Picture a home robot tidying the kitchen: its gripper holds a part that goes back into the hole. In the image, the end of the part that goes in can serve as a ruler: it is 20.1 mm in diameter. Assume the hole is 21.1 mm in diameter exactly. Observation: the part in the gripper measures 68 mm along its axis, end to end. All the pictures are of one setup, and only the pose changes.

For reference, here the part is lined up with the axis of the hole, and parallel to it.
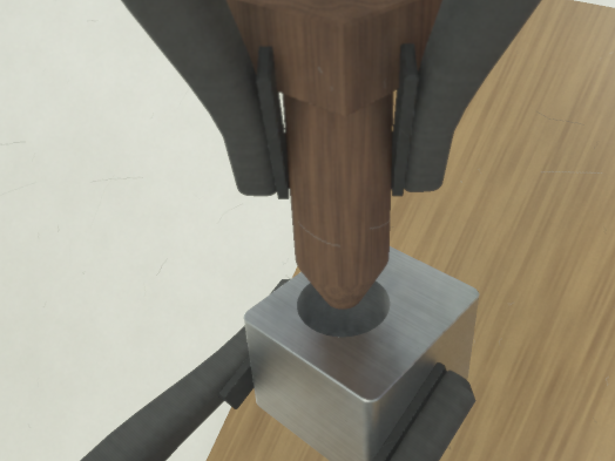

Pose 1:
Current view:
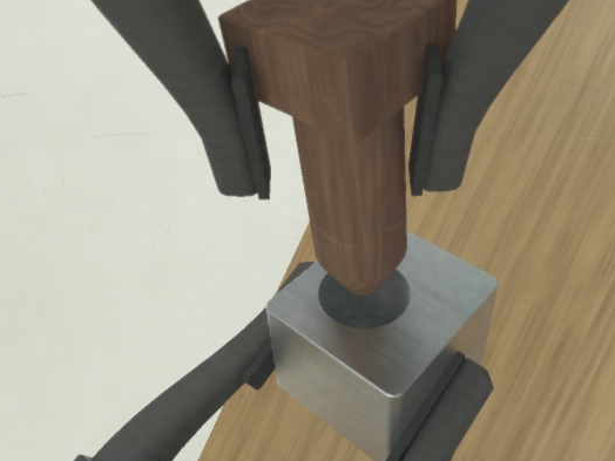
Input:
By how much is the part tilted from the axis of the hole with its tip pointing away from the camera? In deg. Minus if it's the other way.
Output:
+3
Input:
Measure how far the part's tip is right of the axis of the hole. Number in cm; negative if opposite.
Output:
0.00
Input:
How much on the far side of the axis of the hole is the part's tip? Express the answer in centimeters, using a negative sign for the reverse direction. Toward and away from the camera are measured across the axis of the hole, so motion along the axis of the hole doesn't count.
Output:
+0.24
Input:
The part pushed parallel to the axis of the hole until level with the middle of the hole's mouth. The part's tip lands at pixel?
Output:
(364, 284)
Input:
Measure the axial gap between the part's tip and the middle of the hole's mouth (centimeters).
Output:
0.09

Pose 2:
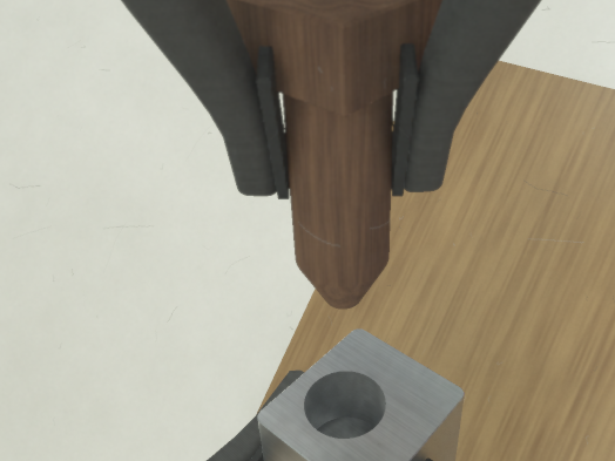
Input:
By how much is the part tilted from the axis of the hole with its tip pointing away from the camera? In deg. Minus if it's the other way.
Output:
0
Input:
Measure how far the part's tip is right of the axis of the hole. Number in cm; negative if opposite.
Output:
+0.02
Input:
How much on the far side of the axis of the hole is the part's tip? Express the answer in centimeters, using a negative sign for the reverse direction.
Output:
-0.01
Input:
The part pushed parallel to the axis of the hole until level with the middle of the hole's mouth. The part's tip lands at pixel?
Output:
(345, 403)
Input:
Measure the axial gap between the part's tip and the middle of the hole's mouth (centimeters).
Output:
3.69

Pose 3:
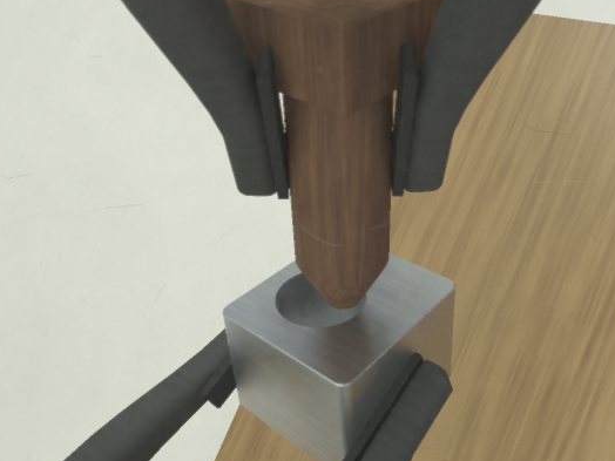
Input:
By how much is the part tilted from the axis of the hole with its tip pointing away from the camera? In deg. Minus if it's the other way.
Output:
+4
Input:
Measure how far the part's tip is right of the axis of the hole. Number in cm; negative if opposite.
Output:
+0.50
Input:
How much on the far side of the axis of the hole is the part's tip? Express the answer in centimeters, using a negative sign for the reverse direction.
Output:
-0.29
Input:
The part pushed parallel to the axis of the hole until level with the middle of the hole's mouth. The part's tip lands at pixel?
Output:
(343, 302)
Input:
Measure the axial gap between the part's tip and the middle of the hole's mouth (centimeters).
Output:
0.18

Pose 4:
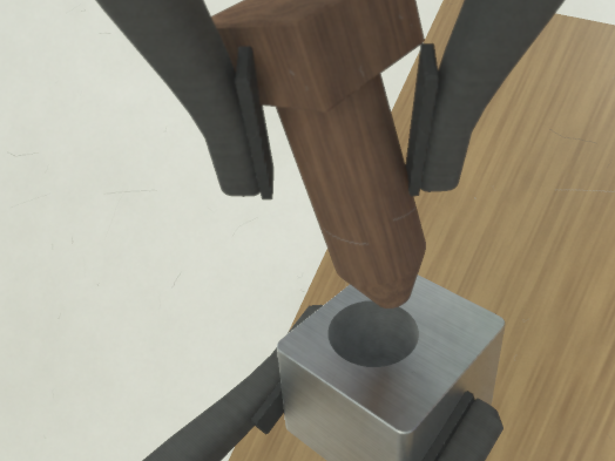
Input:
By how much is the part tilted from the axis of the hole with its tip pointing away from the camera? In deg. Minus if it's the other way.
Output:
-2
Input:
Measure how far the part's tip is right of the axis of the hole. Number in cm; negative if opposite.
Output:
+0.43
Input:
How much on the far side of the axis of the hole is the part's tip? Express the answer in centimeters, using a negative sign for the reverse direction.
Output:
+0.04
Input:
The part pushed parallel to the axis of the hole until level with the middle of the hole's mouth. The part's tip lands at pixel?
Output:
(391, 331)
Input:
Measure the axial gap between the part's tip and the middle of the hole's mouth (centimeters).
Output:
1.11

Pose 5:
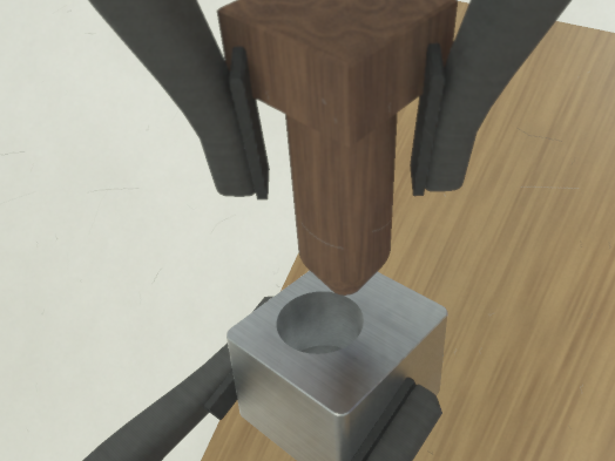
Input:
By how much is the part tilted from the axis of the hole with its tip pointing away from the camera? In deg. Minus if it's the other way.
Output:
+9
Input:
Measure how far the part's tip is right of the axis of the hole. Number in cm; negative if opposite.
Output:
+0.63
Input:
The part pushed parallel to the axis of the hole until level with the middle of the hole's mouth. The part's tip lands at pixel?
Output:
(346, 320)
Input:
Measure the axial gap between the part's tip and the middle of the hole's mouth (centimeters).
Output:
1.26

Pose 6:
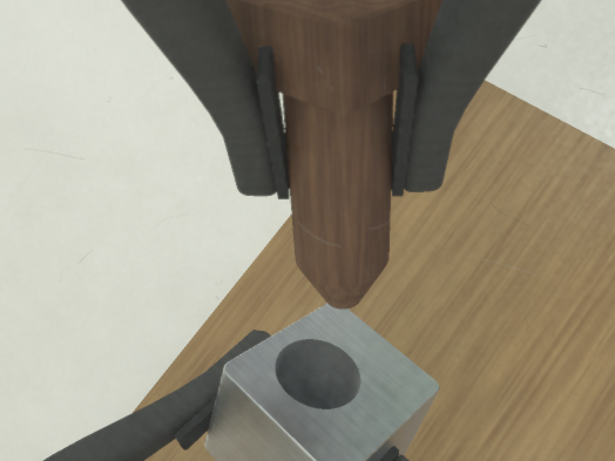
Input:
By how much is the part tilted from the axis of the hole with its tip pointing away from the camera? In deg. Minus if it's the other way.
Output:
+5
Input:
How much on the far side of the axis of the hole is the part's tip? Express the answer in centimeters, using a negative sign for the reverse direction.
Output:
+0.28
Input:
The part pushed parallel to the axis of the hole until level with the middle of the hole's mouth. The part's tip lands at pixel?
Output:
(318, 363)
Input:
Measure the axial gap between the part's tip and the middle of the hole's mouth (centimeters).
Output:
2.22

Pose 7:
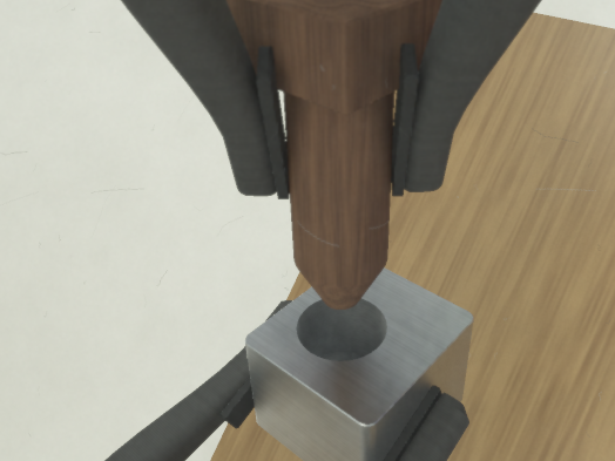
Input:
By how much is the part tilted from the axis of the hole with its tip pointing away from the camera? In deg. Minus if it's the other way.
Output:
0
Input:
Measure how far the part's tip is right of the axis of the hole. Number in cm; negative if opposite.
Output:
0.00
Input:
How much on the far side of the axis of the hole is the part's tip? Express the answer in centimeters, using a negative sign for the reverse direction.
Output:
-0.04
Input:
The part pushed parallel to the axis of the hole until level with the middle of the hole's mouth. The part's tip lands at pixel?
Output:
(342, 327)
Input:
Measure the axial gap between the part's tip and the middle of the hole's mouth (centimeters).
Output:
0.94
